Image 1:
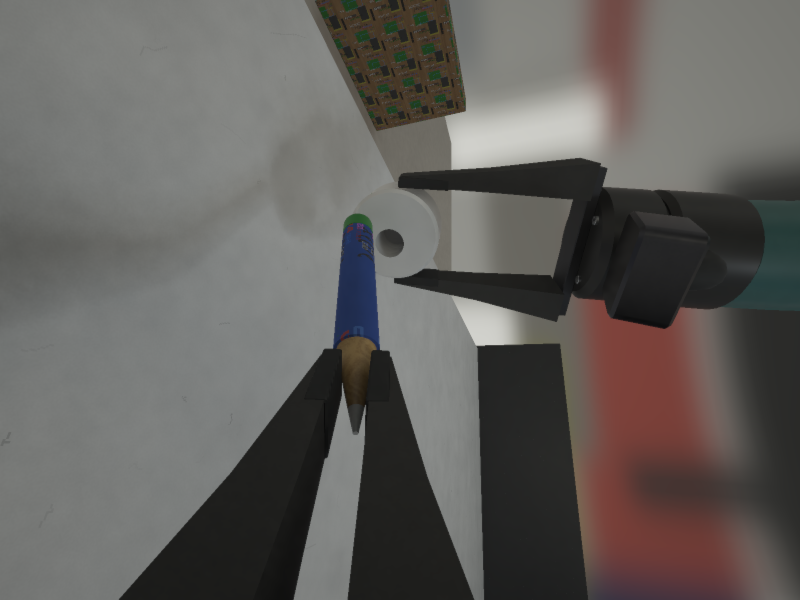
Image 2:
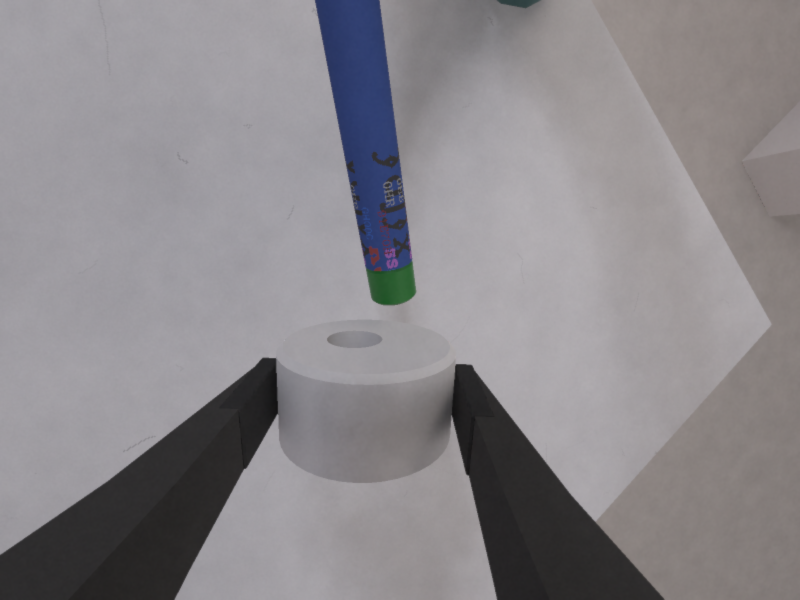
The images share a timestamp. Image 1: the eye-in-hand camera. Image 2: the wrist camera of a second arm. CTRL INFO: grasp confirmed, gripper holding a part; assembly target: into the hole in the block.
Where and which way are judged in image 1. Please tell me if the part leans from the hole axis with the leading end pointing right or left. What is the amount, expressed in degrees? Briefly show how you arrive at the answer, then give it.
Leading end at x=358, y=226
50 mm back along its center line: x=357, y=276
If it were straight, that would be at x=326, y=256
The difference has a component of 27.5 px right
At about 2.28 px/mm, that's 27.5 / 2.28 = 12.1 mm
Its tail end leans asin(12.1 / 50) = 14° that way, so its leading end points left
Answer: 14° left
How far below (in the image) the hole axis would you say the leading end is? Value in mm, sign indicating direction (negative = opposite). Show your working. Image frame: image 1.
Leading end at x=358, y=226, hole at x=389, y=243
Gap along the axis ≈ 10.4 mm
Pushed straight in, it lands at x=362, y=221
Its miss has a component of 20.8 px up in the image
Scale that way ≈ 1.72 px/mm
Offset = 20.8 / 1.72 = 12.1 mm
Answer: -12.1
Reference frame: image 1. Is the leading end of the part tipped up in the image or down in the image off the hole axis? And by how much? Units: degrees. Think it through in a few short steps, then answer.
Leading end at x=358, y=226
50 mm back along its center line: x=357, y=276
If it were straight, that would be at x=326, y=256
The difference has a component of 20.1 px down in the image
At about 2.22 px/mm, that's 20.1 / 2.22 = 9.1 mm
Its tail end leans asin(9.1 / 50) = 10° that way, so its leading end points up in the image
Answer: 10° up
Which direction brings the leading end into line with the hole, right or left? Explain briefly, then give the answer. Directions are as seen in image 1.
Leading end at x=358, y=226, hole at x=389, y=243
Gap along the axis ≈ 10.4 mm
Pushed straight in, it lands at x=362, y=221
Its miss has a component of 26.1 px left
Scale that way ≈ 1.72 px/mm
Offset = 26.1 / 1.72 = 15.2 mm
Answer: right
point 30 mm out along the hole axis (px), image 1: x=378, y=261
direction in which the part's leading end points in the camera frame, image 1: [-0.09, -0.59, 0.80]
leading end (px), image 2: x=394, y=296
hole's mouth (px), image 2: x=354, y=338
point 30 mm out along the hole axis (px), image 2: x=356, y=238
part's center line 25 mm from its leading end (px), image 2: x=382, y=224
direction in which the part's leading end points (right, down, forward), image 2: [0.13, 0.89, 0.44]
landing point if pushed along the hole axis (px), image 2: x=393, y=325
